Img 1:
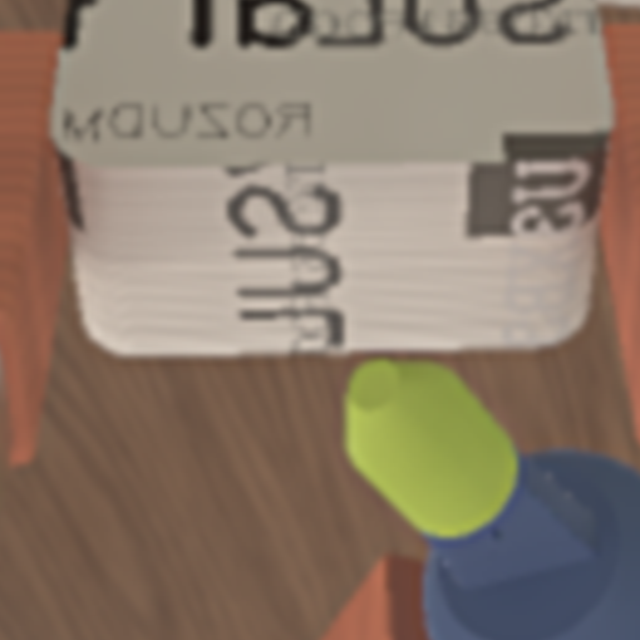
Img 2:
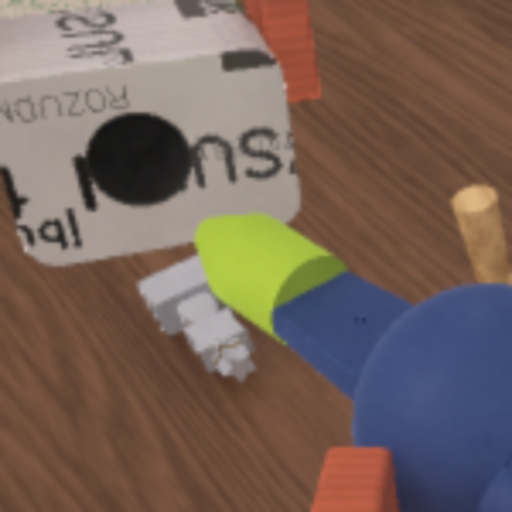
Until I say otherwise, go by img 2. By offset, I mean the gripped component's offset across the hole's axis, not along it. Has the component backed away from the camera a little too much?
Yes
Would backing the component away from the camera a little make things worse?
Yes
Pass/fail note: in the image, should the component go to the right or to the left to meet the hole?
To the left
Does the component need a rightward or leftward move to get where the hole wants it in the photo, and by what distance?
Leftward, 6.2 mm
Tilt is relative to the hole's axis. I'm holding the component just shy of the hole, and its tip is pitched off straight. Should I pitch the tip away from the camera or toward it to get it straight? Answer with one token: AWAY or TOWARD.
AWAY
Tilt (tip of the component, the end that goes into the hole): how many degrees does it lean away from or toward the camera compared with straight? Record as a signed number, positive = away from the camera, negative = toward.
-9°
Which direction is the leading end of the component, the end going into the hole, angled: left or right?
left
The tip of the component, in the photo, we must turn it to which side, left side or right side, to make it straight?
right
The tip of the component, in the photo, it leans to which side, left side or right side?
left
